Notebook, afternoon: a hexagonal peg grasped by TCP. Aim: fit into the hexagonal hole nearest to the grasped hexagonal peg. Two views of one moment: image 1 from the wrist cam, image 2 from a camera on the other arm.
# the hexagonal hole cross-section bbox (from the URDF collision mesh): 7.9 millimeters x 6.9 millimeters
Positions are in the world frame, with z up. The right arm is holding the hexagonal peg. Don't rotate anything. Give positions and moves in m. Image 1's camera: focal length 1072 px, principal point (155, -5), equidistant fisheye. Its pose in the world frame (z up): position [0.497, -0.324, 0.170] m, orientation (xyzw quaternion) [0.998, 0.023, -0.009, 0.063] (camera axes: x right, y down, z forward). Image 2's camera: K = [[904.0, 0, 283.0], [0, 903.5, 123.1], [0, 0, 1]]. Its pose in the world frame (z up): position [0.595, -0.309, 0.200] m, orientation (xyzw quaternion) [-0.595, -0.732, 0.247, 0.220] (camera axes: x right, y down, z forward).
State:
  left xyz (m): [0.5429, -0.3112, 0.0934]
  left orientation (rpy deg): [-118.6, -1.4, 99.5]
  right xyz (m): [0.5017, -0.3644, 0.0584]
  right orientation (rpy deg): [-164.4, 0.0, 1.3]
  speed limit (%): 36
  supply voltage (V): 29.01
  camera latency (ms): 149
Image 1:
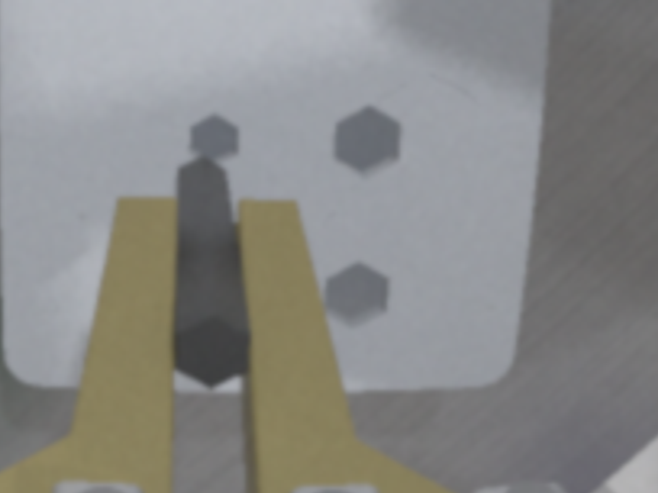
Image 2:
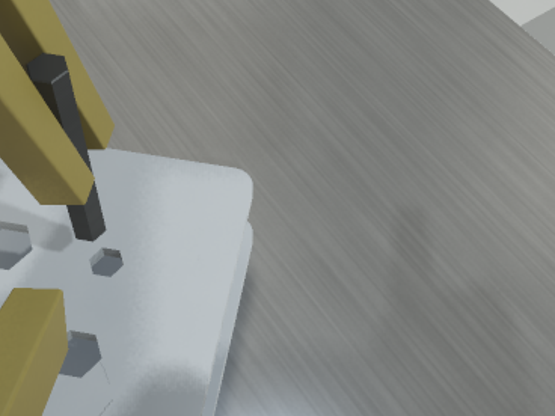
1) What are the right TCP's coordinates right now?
[0.5017, -0.3644, 0.0584]
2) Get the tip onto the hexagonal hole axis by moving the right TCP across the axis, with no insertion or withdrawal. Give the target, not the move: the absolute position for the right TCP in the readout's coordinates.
[0.5036, -0.3614, 0.0584]
